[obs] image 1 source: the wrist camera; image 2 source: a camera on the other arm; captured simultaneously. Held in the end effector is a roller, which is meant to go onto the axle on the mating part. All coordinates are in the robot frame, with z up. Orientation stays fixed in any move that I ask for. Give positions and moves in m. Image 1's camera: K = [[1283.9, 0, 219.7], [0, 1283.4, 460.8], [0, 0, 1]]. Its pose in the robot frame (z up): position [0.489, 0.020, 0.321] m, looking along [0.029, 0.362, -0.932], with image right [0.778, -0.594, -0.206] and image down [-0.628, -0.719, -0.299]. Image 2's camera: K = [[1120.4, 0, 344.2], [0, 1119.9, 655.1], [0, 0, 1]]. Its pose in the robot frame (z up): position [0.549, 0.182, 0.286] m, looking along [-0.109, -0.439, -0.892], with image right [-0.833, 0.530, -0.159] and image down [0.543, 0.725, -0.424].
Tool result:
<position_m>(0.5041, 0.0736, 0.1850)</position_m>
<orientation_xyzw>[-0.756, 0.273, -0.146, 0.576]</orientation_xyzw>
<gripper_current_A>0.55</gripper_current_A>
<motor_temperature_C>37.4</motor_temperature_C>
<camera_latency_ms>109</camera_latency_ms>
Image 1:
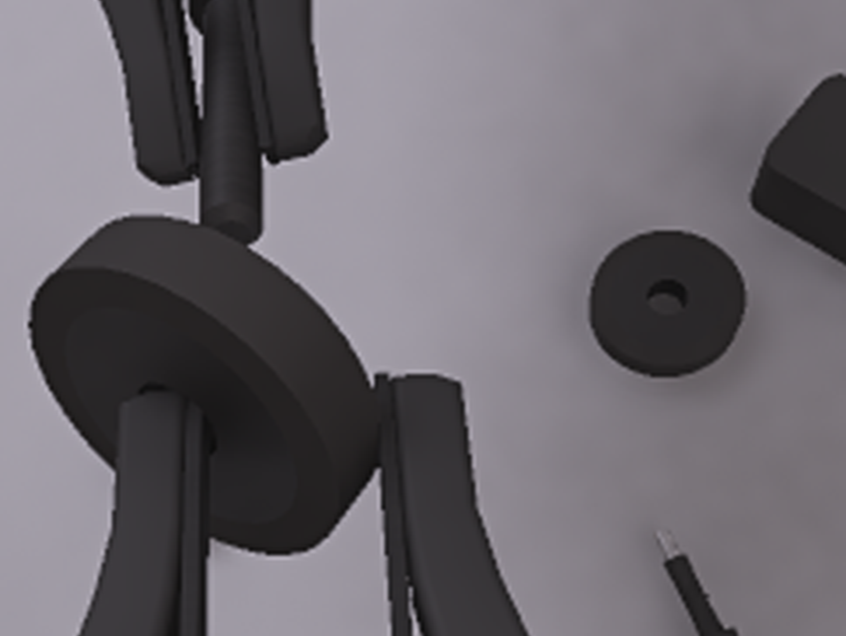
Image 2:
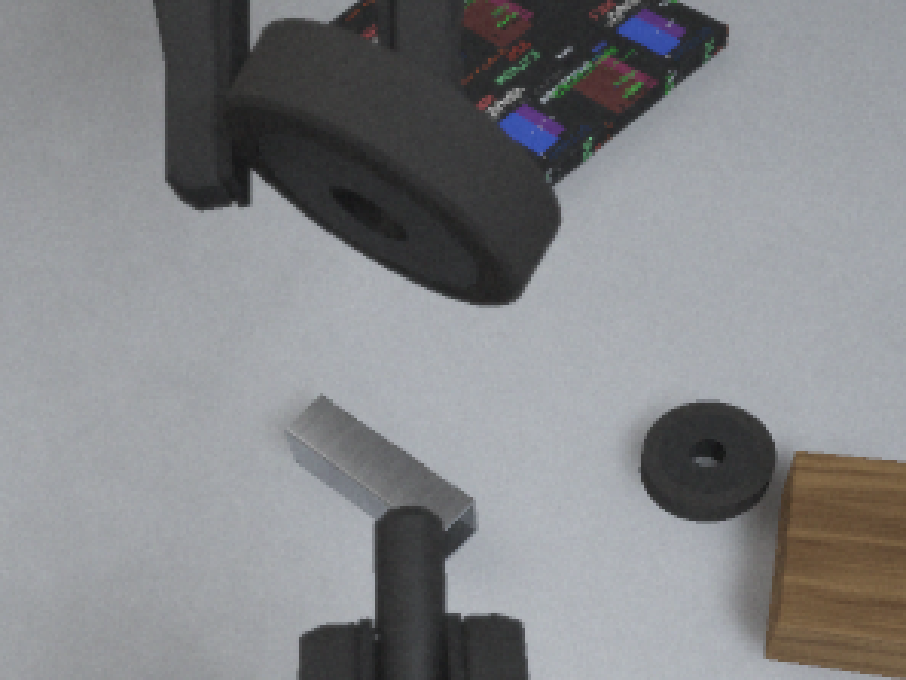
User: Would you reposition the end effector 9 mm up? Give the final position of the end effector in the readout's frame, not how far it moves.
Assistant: (0.5041, 0.0736, 0.1940)
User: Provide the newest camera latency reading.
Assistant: 109 ms
